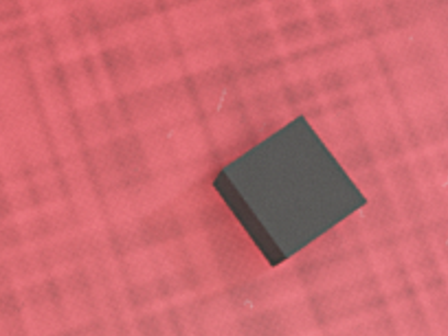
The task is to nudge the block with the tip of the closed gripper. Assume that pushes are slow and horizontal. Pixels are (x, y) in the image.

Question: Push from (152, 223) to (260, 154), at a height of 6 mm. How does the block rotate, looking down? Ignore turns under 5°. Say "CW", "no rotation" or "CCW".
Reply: CW

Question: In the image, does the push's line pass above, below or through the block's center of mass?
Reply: Above it

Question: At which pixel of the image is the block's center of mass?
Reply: (286, 192)

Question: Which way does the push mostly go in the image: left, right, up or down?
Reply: right
